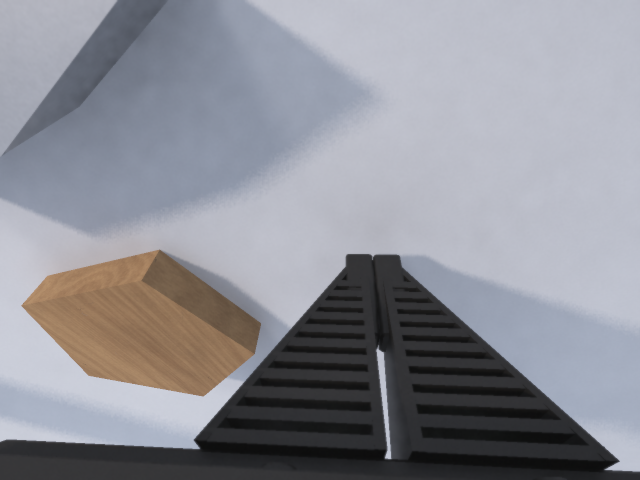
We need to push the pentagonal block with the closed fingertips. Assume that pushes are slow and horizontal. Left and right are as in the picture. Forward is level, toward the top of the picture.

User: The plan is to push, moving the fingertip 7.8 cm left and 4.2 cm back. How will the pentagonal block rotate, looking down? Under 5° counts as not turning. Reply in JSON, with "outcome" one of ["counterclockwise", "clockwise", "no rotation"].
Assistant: {"outcome": "no rotation"}

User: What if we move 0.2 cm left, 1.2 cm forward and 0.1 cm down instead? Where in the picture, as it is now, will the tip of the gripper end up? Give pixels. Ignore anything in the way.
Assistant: [369, 228]
